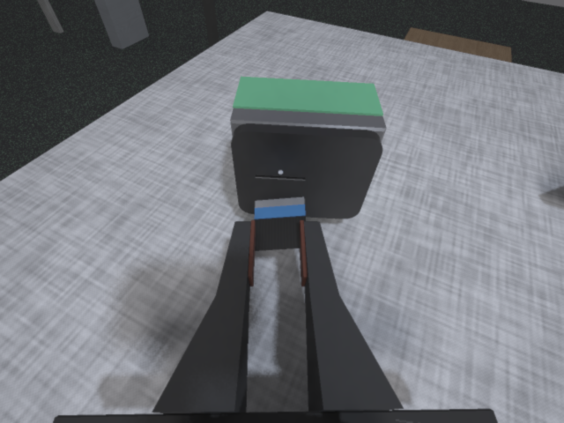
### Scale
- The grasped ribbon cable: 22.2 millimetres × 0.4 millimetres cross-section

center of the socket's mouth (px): (280, 177)
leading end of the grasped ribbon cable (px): (279, 199)
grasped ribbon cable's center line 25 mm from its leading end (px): (280, 248)
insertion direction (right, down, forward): [0.04, -0.78, 0.63]
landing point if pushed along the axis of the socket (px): (280, 183)
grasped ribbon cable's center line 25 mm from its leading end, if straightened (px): (276, 246)
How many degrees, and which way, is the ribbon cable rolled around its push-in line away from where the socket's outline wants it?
8° counterclockwise.
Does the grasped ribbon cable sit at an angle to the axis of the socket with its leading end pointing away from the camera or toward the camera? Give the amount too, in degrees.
toward, 3°
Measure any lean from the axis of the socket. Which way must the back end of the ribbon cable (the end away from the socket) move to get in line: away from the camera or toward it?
Toward it
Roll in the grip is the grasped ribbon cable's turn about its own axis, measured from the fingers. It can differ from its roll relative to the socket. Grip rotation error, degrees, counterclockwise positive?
+8°
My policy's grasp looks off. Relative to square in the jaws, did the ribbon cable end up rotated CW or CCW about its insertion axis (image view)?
CCW
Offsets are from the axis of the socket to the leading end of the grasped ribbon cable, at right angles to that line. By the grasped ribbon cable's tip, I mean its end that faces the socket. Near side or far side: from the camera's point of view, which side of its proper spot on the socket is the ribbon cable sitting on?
Far side
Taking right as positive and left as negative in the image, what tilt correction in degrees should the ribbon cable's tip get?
3°
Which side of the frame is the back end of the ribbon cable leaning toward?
Right
